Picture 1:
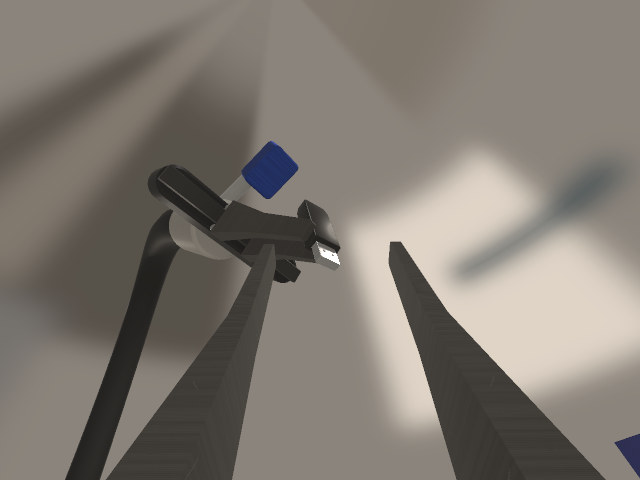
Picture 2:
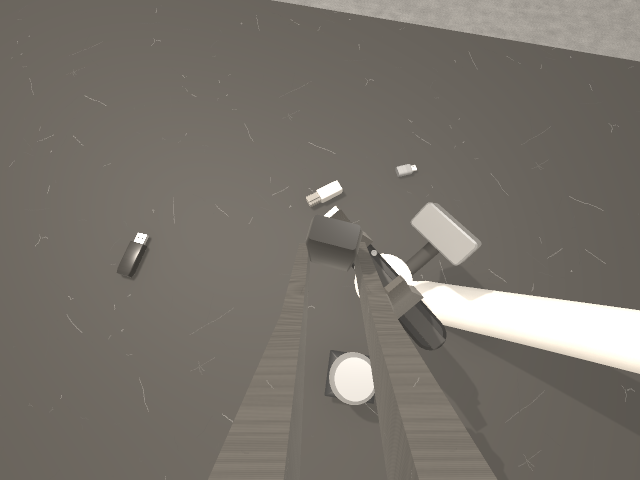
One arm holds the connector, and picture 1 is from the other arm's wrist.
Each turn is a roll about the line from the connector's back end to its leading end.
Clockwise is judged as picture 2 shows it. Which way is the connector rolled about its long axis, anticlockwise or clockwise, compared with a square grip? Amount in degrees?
clockwise, 16°

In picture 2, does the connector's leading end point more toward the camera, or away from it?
away
